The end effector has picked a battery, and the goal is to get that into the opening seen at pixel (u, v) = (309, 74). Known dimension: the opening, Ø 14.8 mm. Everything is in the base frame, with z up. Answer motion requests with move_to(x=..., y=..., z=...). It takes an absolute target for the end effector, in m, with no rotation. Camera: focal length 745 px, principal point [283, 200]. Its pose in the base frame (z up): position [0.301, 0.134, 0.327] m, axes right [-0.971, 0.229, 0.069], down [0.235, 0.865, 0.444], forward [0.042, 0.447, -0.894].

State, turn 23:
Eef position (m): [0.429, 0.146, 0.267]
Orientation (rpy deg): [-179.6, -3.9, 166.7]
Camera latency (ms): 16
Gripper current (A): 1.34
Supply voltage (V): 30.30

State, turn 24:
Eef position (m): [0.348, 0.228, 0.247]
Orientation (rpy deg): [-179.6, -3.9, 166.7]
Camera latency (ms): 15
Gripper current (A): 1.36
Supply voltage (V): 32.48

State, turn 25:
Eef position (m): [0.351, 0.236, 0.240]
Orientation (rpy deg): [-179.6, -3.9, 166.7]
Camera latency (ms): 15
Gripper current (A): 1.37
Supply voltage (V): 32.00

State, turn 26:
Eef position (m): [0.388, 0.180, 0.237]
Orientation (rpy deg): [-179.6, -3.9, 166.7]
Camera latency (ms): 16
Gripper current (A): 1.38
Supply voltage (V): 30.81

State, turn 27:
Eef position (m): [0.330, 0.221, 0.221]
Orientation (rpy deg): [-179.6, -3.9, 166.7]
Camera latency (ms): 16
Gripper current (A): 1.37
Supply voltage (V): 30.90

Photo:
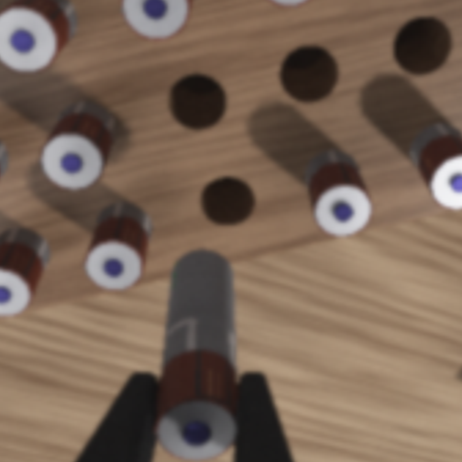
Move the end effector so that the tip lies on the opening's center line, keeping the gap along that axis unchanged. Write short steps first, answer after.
Now at [0.330, 0.221, 0.221]
Move by [-0.035, -0.030, 0.000]
x: 0.330 - 0.035 = 0.295
y: 0.221 - 0.030 = 0.191
z: 0.221 + 0.000 = 0.221
Final answer: move_to(x=0.295, y=0.191, z=0.221)

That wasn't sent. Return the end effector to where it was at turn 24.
move_to(x=0.348, y=0.228, z=0.247)
